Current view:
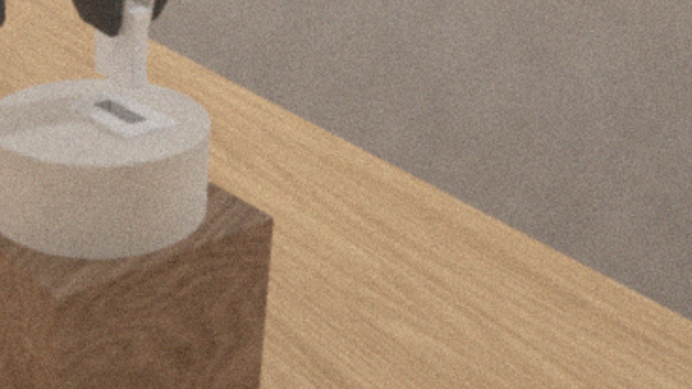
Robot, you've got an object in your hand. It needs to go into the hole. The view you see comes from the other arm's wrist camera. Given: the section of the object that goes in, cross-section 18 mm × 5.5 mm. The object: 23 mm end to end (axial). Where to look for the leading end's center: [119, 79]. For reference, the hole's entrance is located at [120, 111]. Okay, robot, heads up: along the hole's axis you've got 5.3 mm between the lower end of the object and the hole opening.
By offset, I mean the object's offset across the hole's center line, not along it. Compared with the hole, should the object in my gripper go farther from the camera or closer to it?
It should go closer to the camera.

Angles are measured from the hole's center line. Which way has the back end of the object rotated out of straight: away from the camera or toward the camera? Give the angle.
Toward the camera, 5°

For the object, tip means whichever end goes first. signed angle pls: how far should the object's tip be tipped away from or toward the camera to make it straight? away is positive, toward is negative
-5°
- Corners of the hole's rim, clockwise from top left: [92, 103], [109, 99], [148, 119], [131, 124]
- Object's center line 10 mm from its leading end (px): [120, 47]
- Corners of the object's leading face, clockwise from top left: [94, 70], [109, 66], [146, 87], [131, 92]
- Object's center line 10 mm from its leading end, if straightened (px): [120, 46]
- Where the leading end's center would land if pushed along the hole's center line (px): [119, 96]
